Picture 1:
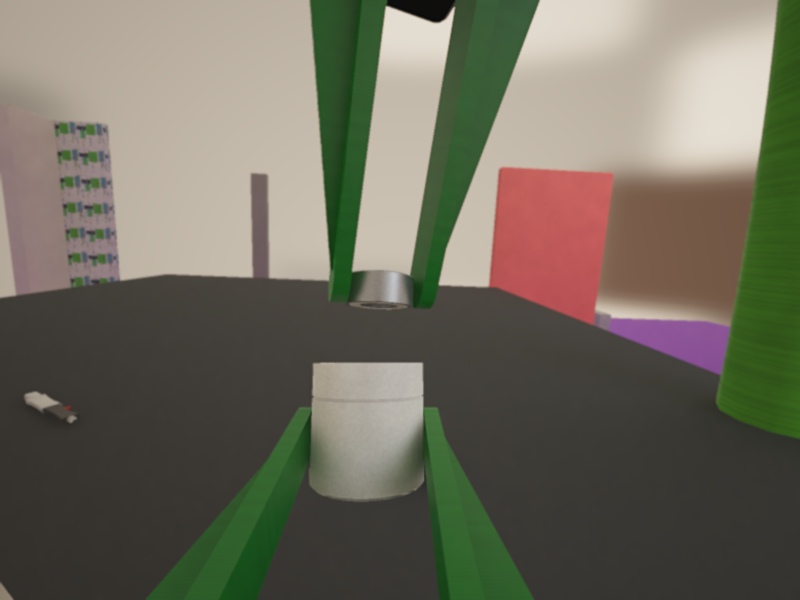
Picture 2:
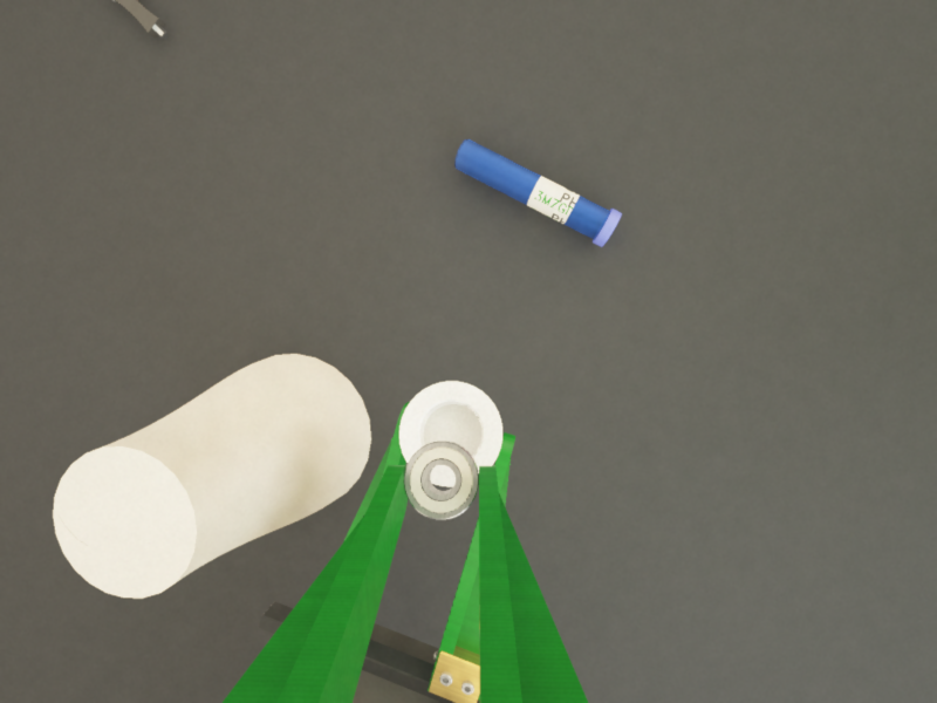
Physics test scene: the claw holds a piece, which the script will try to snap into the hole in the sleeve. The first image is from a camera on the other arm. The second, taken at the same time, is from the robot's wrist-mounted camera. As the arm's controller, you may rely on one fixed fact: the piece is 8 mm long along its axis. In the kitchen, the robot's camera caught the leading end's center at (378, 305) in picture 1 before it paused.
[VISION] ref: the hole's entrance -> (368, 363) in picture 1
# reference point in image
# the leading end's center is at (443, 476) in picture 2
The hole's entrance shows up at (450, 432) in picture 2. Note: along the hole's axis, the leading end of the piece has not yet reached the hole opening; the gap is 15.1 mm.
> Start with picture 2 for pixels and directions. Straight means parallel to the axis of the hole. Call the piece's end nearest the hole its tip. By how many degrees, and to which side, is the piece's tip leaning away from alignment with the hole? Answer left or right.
1.7 degrees, left
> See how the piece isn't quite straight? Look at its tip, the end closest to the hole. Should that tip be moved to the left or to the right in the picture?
Right
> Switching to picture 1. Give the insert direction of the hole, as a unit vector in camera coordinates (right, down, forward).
[0.00, 0.98, -0.18]
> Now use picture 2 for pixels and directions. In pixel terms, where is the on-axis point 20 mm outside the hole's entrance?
(443, 427)
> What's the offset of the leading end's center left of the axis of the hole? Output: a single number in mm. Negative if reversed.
0
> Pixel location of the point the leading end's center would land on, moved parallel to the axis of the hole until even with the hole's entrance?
(449, 474)
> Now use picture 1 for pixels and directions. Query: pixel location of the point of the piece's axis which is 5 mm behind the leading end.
(379, 287)
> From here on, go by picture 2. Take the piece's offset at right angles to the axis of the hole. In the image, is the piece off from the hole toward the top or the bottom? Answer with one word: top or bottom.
bottom
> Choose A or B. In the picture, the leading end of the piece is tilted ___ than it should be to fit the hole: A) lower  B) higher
B
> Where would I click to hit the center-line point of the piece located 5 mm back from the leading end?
(442, 478)
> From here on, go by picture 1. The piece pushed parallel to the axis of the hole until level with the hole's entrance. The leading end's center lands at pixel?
(378, 363)
